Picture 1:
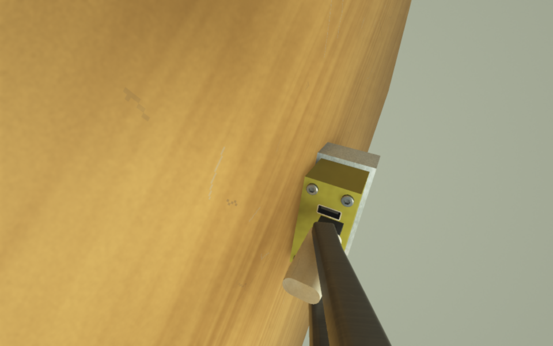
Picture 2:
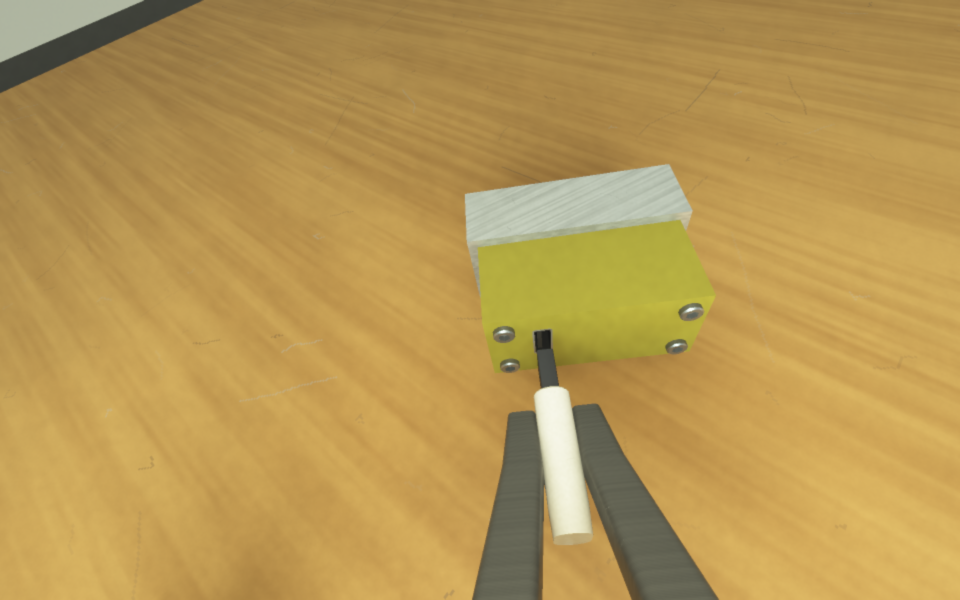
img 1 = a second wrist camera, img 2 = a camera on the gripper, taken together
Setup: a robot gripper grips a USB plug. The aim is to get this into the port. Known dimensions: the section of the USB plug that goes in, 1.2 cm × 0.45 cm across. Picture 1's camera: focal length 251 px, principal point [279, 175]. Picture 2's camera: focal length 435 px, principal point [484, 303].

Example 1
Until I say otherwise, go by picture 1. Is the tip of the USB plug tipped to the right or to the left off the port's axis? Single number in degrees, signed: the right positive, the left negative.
-1.0
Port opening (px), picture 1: [328, 212]
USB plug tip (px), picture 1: [331, 222]
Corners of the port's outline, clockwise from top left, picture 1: [318, 204], [341, 212], [339, 219], [317, 212]
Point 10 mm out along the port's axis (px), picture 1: [323, 222]
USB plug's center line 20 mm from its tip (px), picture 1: [320, 247]
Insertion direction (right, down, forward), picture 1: [0.43, -0.38, 0.82]
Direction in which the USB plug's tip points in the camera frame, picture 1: [0.42, -0.39, 0.82]
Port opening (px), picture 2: [542, 341]
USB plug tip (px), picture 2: [545, 359]
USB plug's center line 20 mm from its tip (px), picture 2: [555, 427]
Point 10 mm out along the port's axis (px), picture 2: [547, 371]
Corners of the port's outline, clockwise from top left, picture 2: [533, 331], [550, 329], [551, 350], [535, 352]
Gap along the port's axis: 8.2 mm
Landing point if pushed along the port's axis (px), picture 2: [541, 335]
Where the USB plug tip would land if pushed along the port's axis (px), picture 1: [335, 214]
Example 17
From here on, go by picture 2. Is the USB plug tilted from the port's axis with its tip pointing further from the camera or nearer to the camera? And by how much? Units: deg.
1.1° further
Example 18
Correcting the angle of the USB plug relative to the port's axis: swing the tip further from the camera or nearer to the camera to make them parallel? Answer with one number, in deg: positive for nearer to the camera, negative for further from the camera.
1.1
